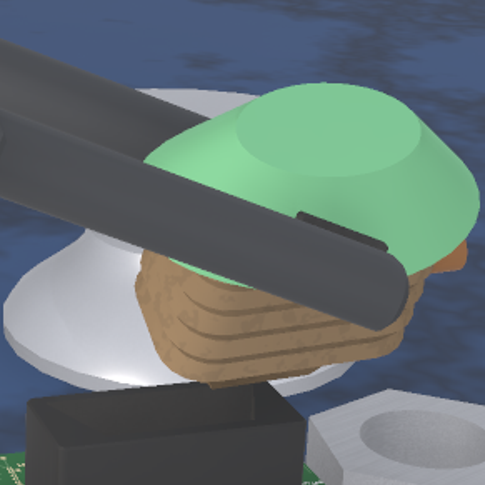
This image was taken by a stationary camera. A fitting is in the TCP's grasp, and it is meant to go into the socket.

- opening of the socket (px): (165, 409)
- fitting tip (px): (251, 359)
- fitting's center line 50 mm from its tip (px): (317, 163)
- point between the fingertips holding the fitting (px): (333, 232)
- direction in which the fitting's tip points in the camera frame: [-0.13, 0.68, 0.72]
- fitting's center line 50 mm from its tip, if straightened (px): (269, 79)
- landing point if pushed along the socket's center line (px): (250, 384)
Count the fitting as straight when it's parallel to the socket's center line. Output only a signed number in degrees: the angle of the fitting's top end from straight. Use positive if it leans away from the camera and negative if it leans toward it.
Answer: -29
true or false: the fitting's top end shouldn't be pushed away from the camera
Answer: false
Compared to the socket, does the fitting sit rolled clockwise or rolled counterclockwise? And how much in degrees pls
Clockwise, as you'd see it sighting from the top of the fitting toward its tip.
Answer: 0°
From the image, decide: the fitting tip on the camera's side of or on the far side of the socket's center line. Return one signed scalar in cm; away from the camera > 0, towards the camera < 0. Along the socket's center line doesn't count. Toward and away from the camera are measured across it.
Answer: 1.27
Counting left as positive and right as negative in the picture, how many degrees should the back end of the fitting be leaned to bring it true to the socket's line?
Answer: 9°
